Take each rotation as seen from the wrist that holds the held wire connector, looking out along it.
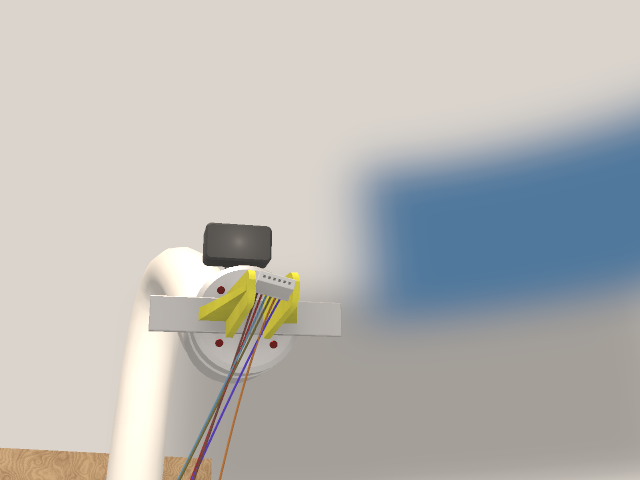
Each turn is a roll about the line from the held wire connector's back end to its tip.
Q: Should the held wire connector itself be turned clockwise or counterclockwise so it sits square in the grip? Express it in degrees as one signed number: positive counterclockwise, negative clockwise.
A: -14

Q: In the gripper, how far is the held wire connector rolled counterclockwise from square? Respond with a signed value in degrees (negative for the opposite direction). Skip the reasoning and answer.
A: 14
